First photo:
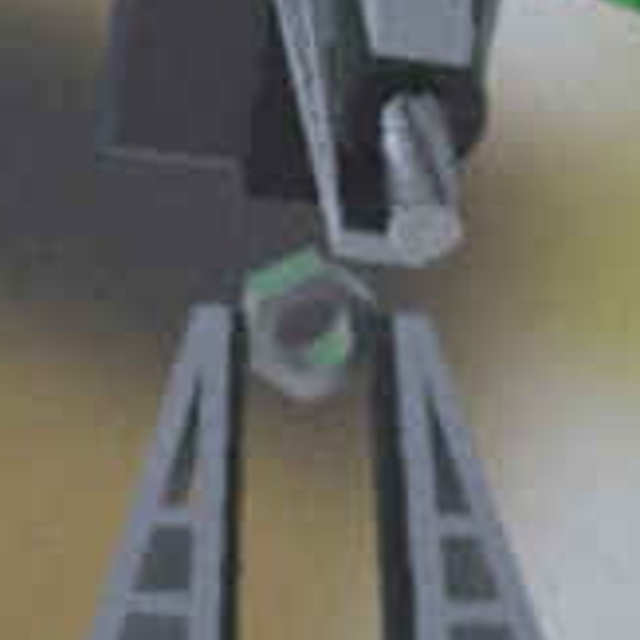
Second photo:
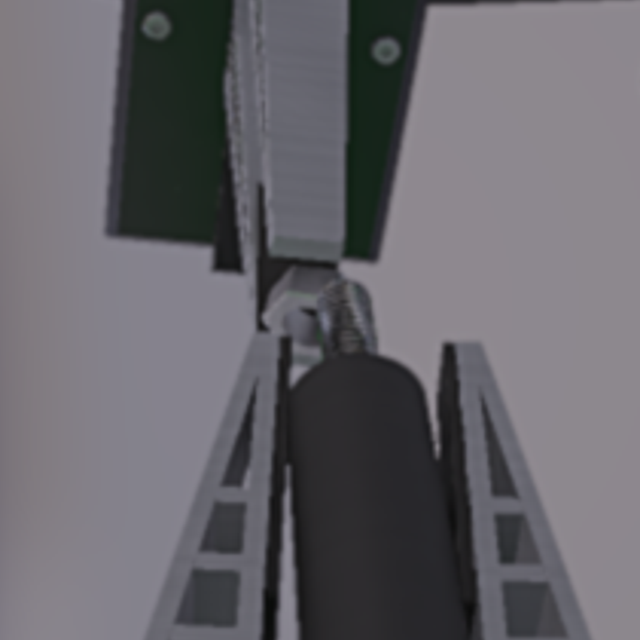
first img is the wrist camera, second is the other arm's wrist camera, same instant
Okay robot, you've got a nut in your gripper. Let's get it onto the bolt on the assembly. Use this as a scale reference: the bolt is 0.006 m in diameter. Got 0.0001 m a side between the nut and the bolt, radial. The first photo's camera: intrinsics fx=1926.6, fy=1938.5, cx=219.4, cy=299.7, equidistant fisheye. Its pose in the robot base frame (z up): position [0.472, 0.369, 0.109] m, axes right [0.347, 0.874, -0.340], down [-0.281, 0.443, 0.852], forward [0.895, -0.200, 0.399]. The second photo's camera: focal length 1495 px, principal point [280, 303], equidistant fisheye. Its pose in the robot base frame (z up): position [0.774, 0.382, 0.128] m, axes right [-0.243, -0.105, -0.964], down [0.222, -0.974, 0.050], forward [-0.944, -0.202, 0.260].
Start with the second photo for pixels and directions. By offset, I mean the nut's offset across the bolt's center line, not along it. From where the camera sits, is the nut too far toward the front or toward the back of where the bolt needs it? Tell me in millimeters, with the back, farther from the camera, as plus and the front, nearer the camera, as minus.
+9.6 mm
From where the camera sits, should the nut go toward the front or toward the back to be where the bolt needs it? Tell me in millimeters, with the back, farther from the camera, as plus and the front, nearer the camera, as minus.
-9.6 mm
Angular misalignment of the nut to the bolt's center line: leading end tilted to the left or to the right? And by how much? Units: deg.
left, 15 degrees
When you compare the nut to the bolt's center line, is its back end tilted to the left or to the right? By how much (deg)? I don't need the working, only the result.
right, 15 degrees
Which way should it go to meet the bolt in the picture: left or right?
Right
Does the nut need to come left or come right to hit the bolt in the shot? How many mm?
Right, 4.1 mm
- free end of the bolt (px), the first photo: [425, 232]
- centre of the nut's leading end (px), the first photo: [302, 310]
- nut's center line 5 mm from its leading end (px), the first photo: [313, 337]
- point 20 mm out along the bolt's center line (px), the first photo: [440, 388]
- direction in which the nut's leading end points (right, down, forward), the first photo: [-0.13, -0.41, 0.90]
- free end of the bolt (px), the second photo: [343, 300]
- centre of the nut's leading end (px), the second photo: [308, 327]
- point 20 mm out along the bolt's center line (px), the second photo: [331, 200]
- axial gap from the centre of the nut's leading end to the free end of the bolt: 8.7 mm
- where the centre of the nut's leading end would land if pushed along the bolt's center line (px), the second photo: [312, 375]
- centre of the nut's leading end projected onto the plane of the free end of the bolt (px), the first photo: [301, 246]
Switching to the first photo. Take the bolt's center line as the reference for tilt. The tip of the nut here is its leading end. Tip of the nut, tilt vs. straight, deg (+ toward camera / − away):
-13°
